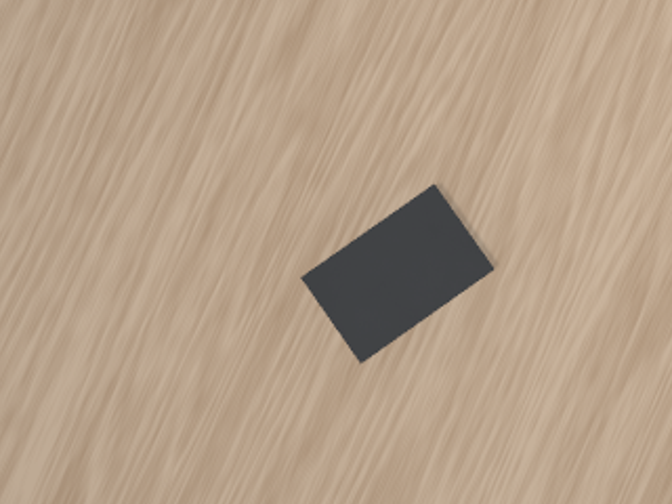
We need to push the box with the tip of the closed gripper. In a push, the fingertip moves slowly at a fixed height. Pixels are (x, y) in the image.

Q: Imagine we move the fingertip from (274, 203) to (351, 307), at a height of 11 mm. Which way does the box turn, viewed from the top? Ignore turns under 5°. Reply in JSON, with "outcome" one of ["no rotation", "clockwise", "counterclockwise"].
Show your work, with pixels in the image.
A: In the image, it goes mostly down.
The center of mass is at (397, 272).
The push's line passes left of the center of mass.
Pushing down, left of the center of mass, turns it counterclockwise.
Answer: {"outcome": "counterclockwise"}
